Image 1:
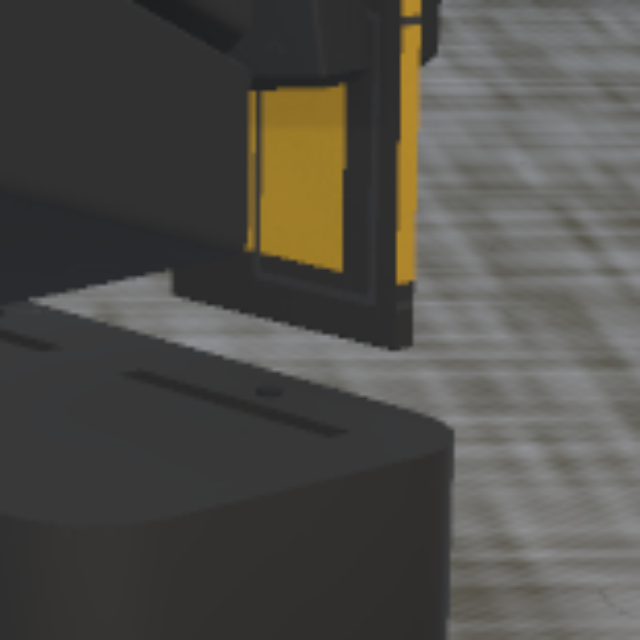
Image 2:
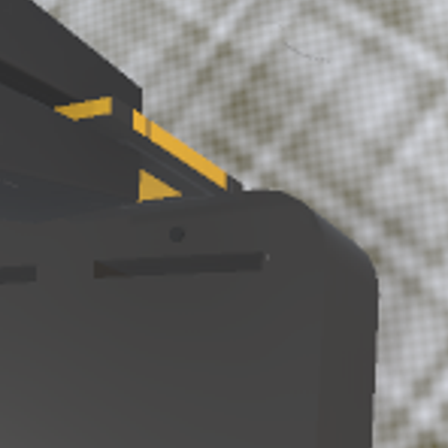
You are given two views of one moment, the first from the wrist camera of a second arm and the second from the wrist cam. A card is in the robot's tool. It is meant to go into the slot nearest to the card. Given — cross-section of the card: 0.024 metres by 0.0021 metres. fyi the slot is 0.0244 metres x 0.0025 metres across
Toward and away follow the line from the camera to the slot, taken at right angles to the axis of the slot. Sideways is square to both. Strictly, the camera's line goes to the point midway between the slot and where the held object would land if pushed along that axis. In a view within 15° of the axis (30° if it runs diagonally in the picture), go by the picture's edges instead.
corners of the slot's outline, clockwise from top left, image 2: [94, 260], [262, 251], [261, 270], [93, 278]
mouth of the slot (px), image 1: [232, 402]
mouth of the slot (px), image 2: [175, 265]
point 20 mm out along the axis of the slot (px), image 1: [233, 141]

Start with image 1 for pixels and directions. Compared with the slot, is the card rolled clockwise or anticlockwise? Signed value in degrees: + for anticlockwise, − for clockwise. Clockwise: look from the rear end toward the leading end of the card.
3
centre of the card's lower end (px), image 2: [156, 204]

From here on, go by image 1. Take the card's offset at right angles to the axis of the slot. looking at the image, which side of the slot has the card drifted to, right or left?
right

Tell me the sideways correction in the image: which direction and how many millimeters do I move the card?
Left, 4.5 mm

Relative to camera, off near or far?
Far
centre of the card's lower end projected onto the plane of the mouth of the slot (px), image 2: [174, 215]

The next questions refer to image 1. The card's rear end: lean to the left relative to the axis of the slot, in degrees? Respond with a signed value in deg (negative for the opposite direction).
0
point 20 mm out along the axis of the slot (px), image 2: [95, 226]
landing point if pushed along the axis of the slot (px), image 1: [289, 387]

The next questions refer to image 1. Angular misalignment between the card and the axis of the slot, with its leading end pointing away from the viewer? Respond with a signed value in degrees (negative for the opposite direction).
0
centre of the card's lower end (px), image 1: [290, 321]
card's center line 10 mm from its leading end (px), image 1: [291, 192]
